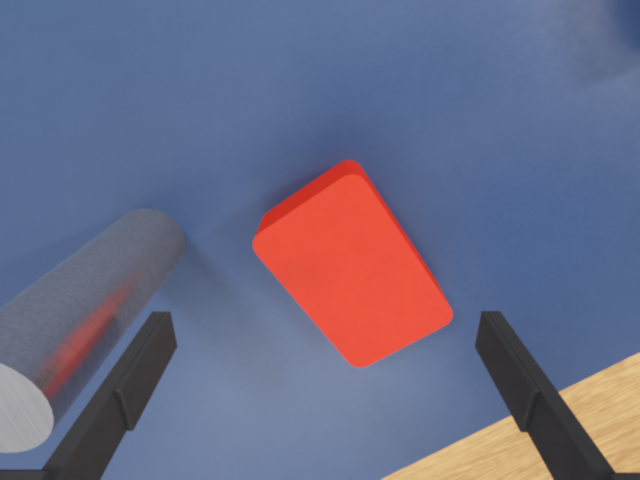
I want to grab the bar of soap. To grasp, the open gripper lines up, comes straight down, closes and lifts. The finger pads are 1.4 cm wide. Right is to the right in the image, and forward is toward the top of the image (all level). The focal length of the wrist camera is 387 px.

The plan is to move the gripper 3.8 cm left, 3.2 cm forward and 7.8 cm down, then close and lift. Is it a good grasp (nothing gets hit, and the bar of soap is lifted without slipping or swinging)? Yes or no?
No
